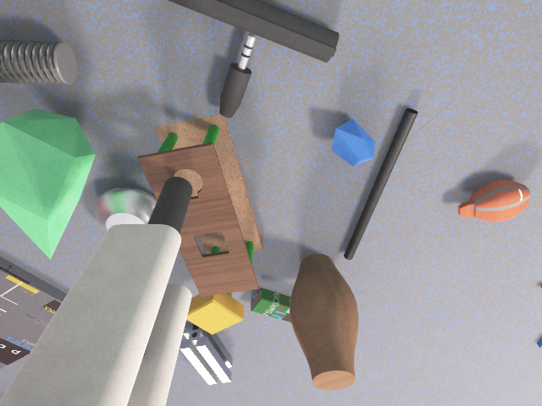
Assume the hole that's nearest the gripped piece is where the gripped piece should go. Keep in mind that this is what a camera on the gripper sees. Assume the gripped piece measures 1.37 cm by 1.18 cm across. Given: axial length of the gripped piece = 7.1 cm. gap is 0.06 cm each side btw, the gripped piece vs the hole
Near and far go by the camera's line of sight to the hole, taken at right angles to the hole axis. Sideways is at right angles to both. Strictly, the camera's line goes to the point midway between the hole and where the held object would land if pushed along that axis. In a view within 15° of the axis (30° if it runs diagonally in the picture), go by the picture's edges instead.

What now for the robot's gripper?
Swing the gripped piece's tail end 2 degrees to the left and 3 degrees toward the viewer, pivoting on its leading end. Roll it 12 degrees anticlockwise, as seen from its tail end. Move the gripped piece 3 mm to the right and 2 mm toward the viewer. Then push it straight in.
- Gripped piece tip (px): [178, 188]
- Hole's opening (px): [187, 182]
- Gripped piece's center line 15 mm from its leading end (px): [170, 211]
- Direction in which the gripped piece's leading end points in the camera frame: [-0.01, -0.61, 0.80]
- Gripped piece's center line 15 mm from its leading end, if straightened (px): [169, 209]
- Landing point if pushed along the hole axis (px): [180, 183]
